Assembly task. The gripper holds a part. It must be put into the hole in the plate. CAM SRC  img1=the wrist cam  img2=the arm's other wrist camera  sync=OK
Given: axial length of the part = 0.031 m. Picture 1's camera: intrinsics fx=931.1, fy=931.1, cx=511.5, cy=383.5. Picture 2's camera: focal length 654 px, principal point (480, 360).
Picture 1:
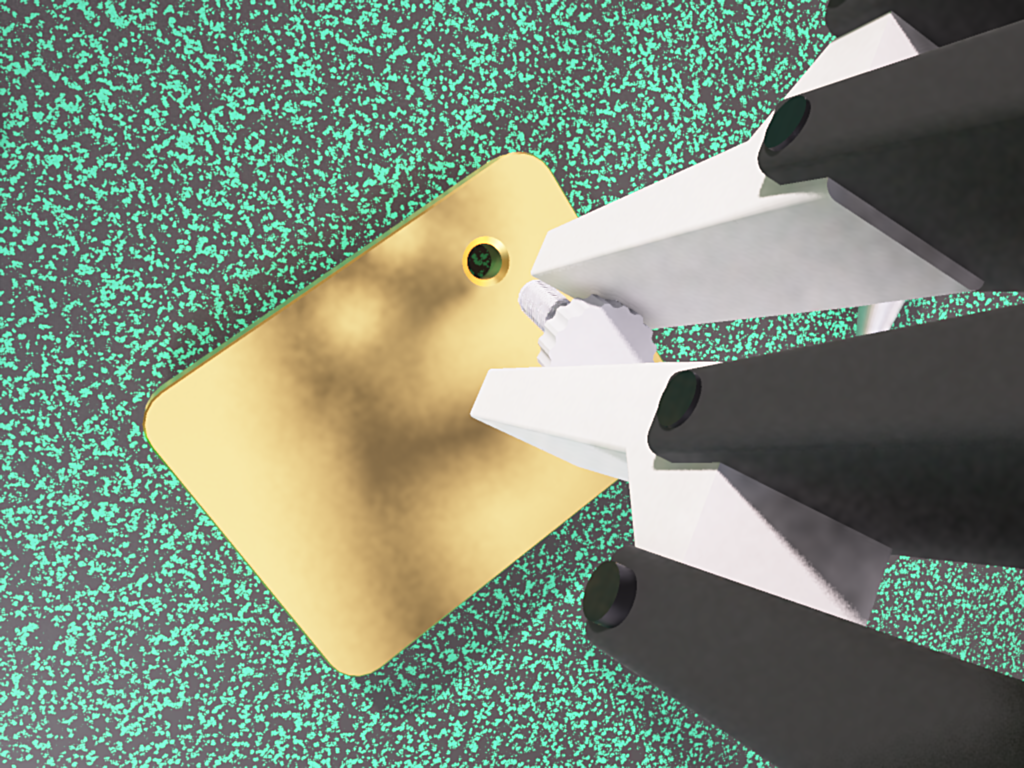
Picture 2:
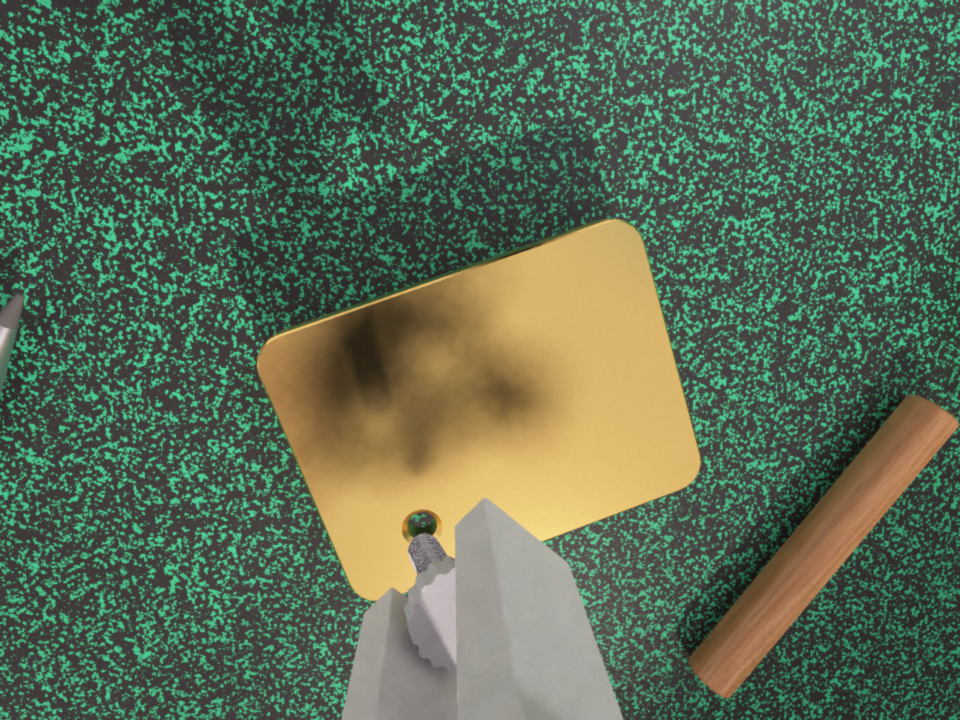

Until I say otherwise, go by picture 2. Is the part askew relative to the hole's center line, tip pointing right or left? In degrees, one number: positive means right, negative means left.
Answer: -8

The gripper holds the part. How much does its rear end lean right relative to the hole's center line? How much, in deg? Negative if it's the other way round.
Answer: 8

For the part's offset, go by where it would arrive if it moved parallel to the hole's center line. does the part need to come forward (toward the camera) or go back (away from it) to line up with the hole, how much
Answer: back, 5.7 mm

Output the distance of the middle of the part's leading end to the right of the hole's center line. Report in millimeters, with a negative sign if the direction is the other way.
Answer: -0.1

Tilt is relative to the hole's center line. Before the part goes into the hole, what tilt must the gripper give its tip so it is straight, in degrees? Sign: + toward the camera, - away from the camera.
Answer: +10°
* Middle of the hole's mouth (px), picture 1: (486, 261)
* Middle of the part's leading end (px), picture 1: (536, 297)
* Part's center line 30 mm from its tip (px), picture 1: (600, 357)
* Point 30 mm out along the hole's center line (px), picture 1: (549, 264)
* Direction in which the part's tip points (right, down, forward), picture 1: [-0.25, -0.33, 0.91]
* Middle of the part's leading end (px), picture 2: (423, 549)
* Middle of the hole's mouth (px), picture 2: (422, 528)
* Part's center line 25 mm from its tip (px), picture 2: (452, 602)
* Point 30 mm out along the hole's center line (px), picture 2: (429, 609)
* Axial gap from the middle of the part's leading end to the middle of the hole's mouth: 19.7 mm
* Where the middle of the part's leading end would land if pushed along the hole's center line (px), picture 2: (419, 503)
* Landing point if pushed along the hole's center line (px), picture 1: (496, 292)

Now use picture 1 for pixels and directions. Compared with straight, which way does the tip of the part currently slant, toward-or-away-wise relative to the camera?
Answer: Away from the camera

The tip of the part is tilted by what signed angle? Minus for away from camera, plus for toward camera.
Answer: -3°
